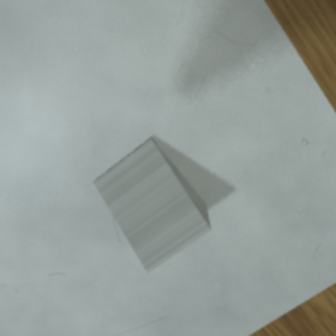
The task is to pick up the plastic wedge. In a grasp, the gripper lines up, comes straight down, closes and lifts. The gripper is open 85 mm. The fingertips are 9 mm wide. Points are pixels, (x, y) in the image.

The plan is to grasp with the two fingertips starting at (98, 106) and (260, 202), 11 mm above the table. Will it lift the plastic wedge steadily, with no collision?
No.
